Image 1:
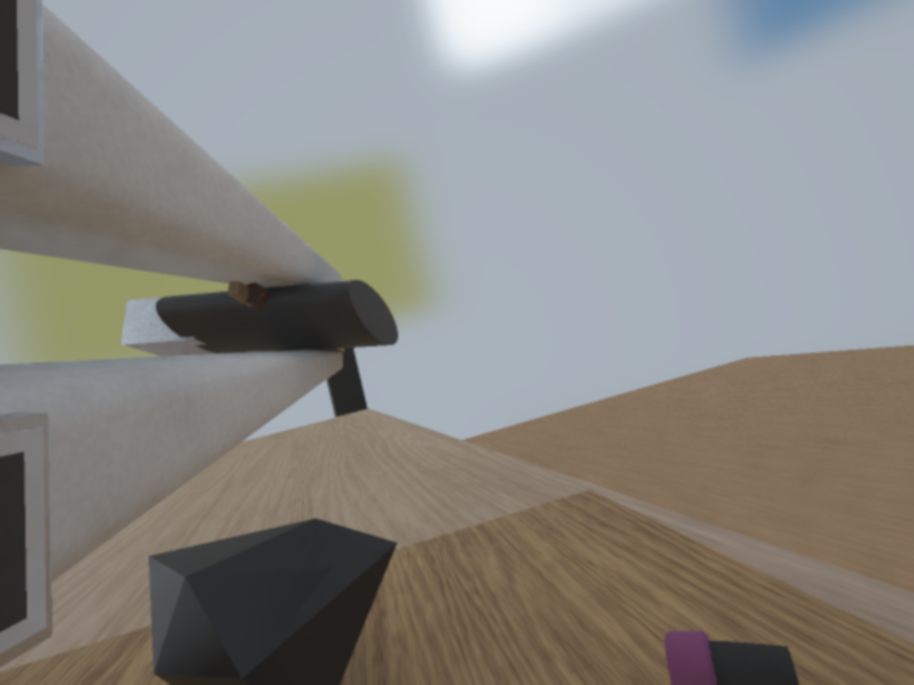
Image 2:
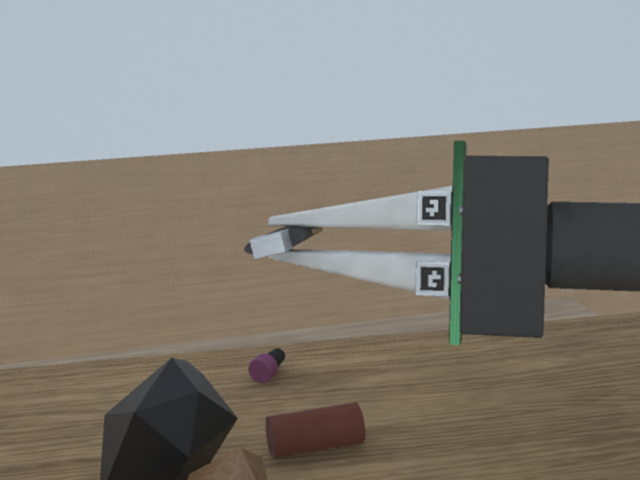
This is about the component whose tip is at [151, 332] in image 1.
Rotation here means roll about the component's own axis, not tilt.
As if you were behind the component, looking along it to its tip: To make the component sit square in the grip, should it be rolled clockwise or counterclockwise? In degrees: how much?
15 degrees counterclockwise
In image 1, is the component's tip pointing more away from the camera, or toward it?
away
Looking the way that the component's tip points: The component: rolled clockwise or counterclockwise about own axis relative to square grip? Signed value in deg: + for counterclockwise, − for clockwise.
-15
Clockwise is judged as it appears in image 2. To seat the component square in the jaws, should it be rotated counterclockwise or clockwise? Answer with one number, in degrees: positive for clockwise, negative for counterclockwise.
15
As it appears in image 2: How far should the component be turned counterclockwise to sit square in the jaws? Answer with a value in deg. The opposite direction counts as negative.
-15
